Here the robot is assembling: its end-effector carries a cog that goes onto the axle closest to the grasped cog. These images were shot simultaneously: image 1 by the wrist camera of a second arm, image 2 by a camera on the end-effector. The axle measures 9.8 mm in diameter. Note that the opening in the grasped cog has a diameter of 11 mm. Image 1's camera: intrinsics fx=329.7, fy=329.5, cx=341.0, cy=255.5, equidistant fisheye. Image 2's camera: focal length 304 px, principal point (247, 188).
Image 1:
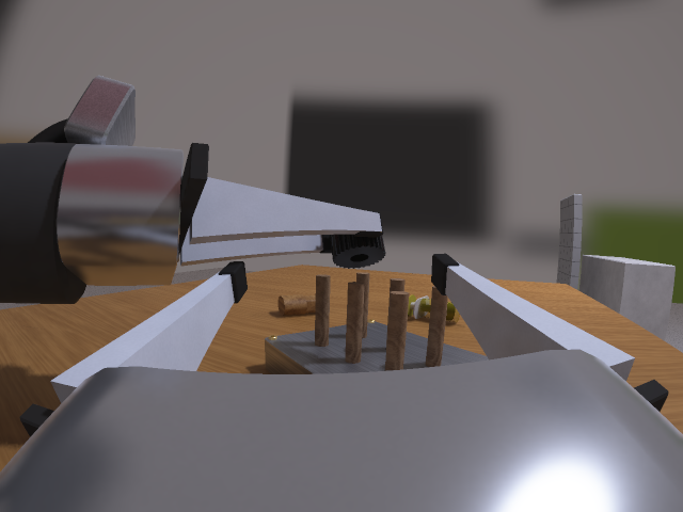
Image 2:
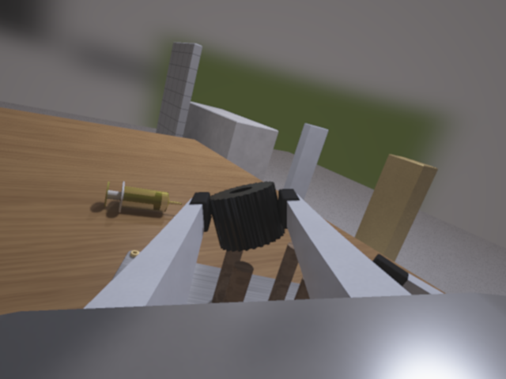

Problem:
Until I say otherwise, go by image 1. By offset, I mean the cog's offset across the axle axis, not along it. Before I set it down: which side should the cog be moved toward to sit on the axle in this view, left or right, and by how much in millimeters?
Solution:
Left, 1.3 millimeters
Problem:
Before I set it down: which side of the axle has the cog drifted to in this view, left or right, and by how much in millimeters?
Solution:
Right, 1.3 millimeters
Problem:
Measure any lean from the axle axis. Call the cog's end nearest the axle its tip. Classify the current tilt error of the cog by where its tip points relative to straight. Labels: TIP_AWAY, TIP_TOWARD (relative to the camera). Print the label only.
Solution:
TIP_TOWARD
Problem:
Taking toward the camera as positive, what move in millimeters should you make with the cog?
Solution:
0.9 mm
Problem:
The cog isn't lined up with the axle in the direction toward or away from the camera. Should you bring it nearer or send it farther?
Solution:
Nearer
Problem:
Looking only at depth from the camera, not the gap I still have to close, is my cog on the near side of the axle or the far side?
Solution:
It's on the far side.
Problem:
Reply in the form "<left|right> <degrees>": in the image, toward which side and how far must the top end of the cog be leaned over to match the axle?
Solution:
right 9.7
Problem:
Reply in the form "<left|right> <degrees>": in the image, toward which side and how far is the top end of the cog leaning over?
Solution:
left 9.7
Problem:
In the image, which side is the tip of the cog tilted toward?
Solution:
Right
